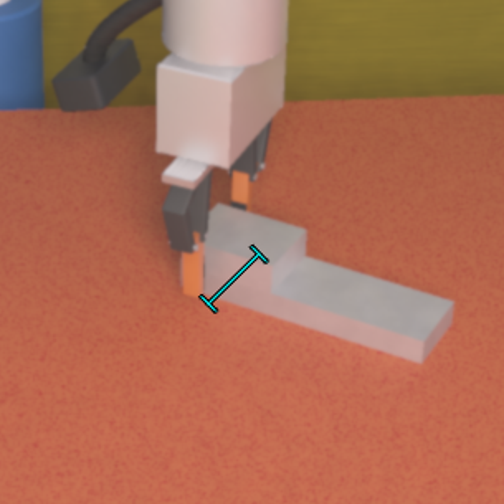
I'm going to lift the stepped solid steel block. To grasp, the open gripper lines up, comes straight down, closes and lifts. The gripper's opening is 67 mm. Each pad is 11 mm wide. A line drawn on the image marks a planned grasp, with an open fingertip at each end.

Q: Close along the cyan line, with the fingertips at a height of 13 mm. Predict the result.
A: A finger hits the stepped solid steel block on the way in.
